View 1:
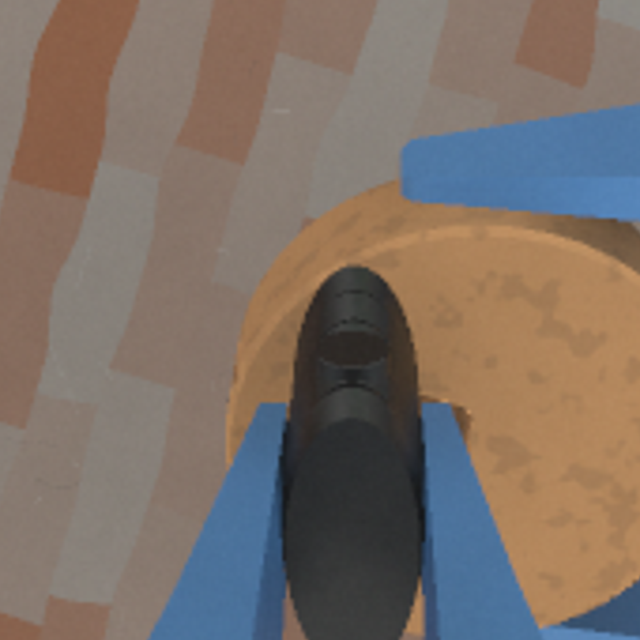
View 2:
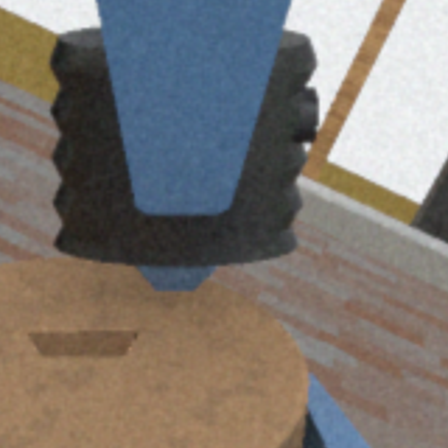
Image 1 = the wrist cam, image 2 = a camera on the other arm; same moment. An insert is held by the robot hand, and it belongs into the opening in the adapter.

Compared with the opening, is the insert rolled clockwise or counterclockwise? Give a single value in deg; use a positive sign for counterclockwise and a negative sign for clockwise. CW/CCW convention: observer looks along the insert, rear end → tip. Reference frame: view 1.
0

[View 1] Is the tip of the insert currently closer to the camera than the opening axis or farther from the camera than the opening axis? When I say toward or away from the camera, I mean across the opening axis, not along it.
Closer

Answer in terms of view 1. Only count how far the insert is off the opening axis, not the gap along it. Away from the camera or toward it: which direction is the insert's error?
Toward the camera.
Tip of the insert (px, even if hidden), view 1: [356, 371]
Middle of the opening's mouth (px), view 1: [438, 447]
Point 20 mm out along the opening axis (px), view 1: [445, 555]
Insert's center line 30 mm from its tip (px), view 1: [353, 538]
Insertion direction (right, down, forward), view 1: [-0.01, -0.54, 0.84]
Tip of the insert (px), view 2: [174, 285]
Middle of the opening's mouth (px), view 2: [82, 341]
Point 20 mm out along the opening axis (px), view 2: [80, 193]
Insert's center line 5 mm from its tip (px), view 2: [176, 250]
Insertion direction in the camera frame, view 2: [-0.01, 0.83, 0.55]
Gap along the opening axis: 3.1 mm
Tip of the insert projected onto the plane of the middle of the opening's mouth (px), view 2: [173, 305]
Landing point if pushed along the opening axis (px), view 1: [356, 356]

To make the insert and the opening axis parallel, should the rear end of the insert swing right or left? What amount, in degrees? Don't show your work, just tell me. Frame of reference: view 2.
0°
